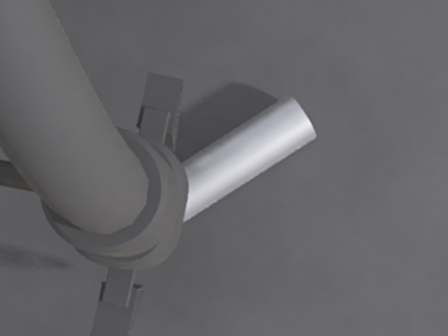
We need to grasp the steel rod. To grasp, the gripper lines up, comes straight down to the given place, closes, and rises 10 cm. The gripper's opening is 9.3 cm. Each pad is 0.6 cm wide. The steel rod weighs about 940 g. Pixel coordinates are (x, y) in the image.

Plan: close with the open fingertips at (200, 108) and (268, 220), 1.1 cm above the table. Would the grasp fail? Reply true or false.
false
